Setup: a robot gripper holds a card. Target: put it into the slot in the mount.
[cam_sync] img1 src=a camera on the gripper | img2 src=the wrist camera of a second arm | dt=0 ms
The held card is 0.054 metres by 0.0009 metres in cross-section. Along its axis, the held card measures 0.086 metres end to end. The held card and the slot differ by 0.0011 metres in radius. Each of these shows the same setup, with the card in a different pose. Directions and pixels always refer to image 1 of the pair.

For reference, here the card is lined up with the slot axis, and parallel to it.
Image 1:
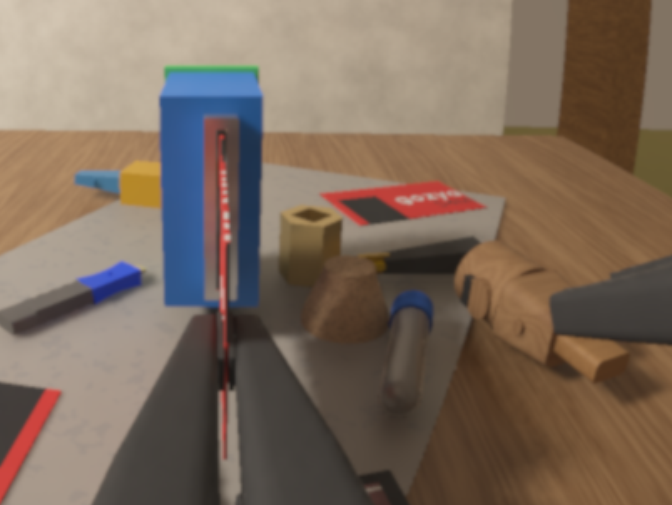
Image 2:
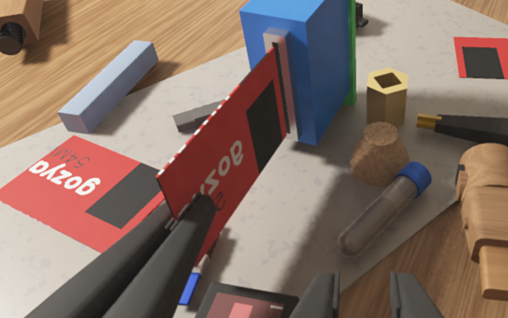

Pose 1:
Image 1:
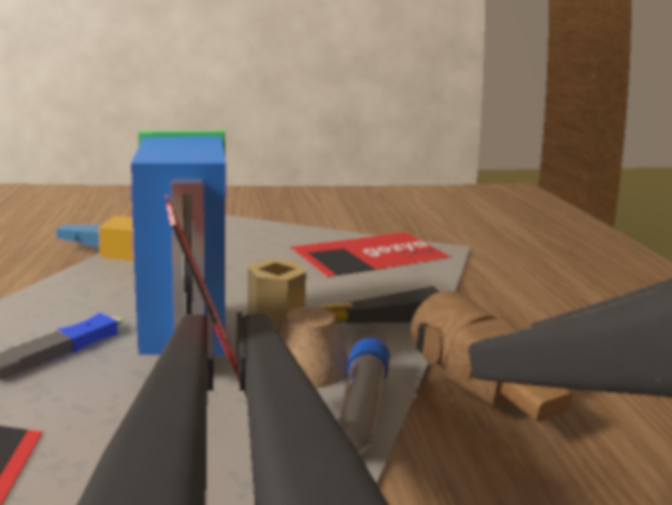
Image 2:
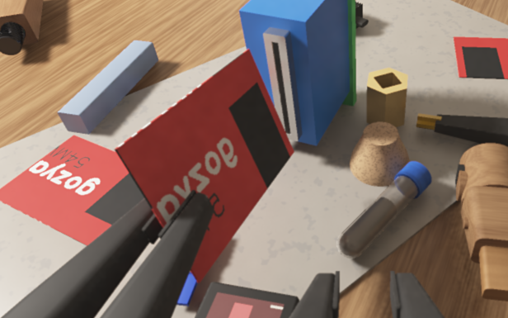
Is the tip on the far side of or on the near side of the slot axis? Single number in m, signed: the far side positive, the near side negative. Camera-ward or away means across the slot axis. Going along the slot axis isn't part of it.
-0.0059
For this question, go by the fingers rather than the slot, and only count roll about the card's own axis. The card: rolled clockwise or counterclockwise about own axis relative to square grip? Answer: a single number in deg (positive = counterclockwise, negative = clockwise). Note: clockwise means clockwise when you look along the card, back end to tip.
23
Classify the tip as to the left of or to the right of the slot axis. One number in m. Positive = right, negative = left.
0.0035
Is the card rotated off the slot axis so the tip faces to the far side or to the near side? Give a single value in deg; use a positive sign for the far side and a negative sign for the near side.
11
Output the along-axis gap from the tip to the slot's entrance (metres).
0.0160 m
